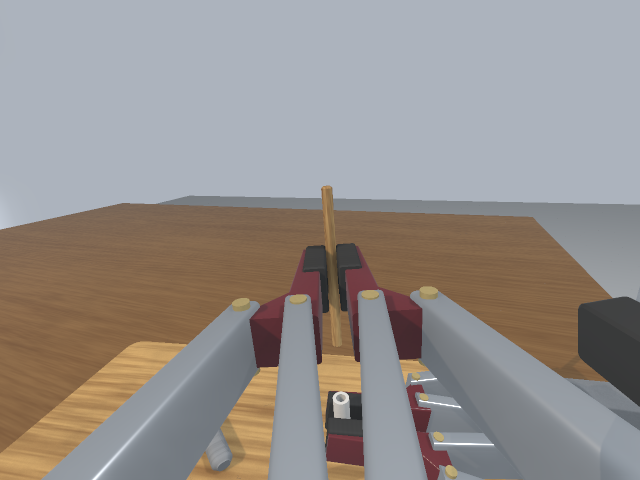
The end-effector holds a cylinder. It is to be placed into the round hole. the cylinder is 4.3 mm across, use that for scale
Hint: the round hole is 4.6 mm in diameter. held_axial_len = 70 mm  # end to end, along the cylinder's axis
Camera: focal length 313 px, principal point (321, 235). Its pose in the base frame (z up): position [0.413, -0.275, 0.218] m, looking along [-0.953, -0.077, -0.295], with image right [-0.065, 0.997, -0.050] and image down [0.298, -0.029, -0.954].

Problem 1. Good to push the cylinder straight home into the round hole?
Yes. It's lined up and straight, so guide it straight in.
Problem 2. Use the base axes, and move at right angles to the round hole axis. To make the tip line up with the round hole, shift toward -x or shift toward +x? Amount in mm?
0.0 mm
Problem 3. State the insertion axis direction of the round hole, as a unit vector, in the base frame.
[0.00, 0.02, -1.00]
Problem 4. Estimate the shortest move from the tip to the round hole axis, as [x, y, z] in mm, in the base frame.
[0.0, 0.0, 0.0]
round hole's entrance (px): (340, 397)
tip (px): (337, 345)
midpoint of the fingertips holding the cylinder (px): (331, 264)
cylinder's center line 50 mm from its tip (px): (330, 237)
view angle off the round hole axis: 46 deg
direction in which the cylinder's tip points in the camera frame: [0.07, 0.95, 0.29]
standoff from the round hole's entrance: 28.9 mm
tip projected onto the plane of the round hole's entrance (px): (340, 397)
